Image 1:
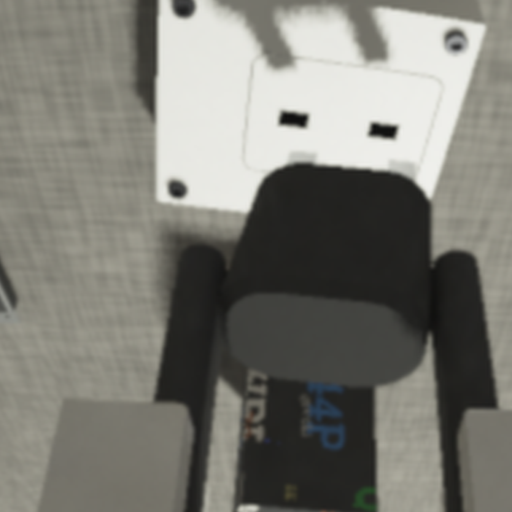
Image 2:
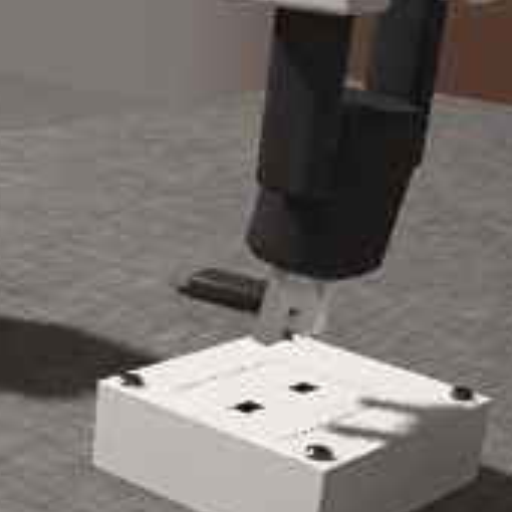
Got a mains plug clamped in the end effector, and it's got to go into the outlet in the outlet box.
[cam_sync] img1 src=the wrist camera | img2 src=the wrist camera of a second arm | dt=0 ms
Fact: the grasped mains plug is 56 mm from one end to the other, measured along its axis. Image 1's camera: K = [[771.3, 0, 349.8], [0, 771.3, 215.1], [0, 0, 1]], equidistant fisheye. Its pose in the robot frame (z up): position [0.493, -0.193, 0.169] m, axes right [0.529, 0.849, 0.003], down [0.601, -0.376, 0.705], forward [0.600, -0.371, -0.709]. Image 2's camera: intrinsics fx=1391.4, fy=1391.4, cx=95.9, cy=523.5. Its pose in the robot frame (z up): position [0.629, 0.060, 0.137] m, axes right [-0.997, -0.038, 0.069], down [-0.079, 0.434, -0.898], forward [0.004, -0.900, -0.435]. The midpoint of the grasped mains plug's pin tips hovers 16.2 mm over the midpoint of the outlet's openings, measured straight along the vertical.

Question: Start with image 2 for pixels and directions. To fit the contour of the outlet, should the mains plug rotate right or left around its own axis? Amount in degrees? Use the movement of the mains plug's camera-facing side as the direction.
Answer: 8 deg left

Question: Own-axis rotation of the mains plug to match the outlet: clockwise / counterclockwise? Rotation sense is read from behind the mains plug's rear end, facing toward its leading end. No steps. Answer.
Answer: clockwise

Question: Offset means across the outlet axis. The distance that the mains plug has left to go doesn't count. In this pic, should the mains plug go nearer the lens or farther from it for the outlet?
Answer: Farther

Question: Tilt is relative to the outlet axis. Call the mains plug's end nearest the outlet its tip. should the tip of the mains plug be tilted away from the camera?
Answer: yes

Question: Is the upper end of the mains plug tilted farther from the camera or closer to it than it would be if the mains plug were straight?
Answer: farther

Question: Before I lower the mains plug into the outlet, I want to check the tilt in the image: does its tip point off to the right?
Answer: No

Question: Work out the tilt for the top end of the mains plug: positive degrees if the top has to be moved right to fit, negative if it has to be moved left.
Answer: -10°
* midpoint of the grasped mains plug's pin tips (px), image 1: (352, 162)
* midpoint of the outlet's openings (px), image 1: (338, 125)
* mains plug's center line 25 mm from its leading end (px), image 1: (340, 230)
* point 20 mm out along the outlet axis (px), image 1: (337, 180)
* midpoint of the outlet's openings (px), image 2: (276, 397)
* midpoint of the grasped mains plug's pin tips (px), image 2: (287, 338)
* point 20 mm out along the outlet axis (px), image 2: (287, 317)
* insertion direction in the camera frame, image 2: [-0.07, 0.90, 0.44]
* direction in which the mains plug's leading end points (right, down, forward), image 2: [-0.24, 0.88, 0.41]
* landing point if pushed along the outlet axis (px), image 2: (278, 403)
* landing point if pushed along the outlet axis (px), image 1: (352, 118)

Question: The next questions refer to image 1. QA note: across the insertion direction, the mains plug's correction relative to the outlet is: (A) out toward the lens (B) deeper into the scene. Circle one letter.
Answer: B
